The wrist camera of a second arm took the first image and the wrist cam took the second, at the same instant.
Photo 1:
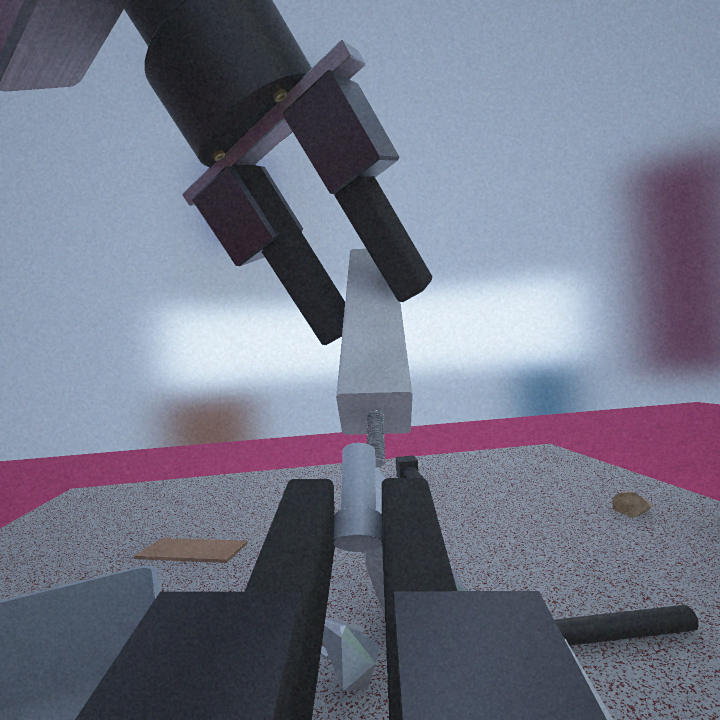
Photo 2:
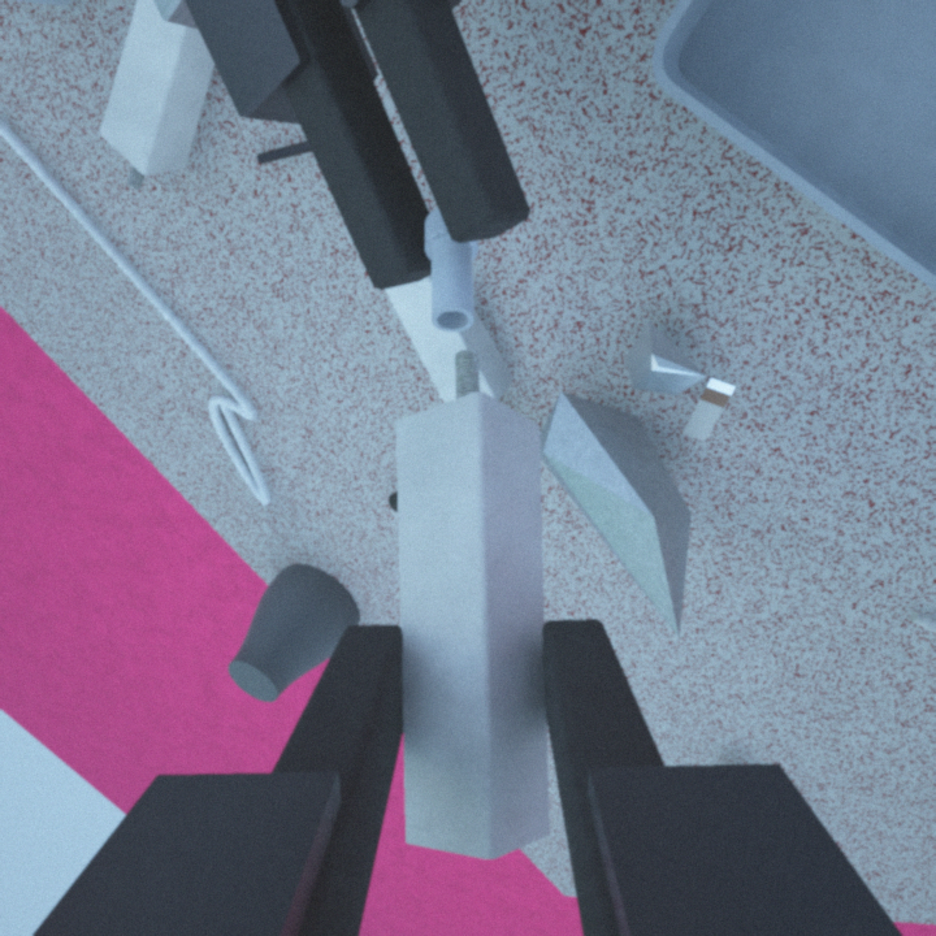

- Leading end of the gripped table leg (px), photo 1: [376, 463]
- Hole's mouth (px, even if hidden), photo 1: [358, 451]
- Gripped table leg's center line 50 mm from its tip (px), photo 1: [374, 347]
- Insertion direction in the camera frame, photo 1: [-0.01, 0.75, -0.66]
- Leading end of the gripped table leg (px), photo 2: [466, 355]
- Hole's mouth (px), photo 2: [452, 320]
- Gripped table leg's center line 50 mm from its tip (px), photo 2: [472, 560]
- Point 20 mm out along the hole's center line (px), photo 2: [454, 400]
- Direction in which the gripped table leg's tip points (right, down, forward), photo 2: [-0.02, -0.94, 0.34]
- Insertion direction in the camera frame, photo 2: [-0.02, -0.94, 0.34]
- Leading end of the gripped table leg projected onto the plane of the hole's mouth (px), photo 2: [466, 348]
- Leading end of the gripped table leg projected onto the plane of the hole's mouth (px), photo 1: [376, 469]
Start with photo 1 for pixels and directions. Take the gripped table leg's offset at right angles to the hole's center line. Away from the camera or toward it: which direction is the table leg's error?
Away from the camera.
